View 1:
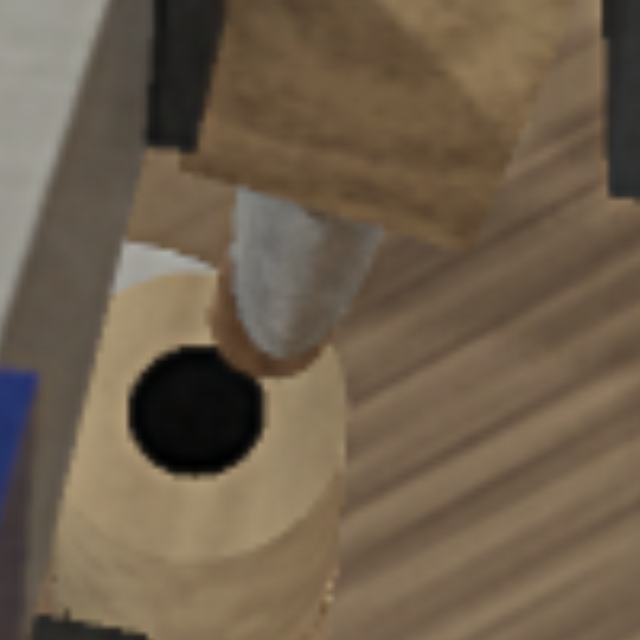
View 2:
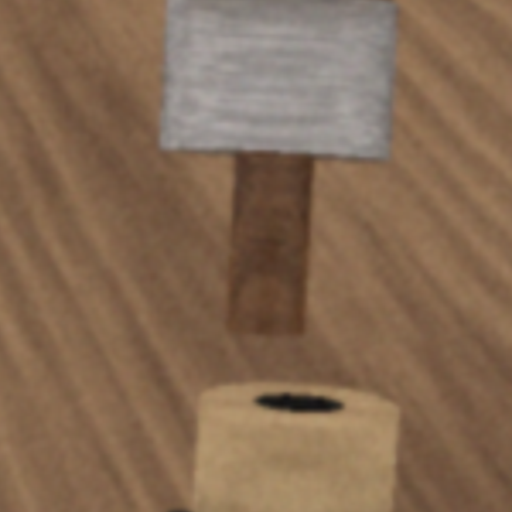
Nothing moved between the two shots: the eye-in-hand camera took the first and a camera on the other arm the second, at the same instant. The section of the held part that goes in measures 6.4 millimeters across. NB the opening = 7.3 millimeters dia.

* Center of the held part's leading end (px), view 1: (269, 322)
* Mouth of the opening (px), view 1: (196, 410)
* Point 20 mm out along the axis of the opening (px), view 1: (198, 210)
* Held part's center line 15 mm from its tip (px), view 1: (319, 175)
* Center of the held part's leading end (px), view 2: (265, 334)
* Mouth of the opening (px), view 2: (299, 403)
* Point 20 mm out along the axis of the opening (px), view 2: (316, 149)
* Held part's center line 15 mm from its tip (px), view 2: (274, 147)
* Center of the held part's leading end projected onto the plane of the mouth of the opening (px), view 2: (261, 392)
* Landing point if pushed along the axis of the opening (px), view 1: (267, 367)

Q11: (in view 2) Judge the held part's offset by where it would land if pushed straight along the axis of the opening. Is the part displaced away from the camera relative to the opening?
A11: Yes

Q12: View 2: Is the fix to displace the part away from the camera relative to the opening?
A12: No

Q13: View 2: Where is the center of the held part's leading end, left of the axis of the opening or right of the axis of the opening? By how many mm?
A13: 3.1 mm left

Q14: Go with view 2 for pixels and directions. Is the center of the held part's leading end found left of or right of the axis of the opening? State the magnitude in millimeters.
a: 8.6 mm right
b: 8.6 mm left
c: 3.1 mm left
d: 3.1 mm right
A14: c

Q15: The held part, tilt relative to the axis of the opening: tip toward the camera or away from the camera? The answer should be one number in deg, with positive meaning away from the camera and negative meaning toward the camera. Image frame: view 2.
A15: -8

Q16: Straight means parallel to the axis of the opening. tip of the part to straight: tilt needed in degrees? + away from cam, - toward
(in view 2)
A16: +8°
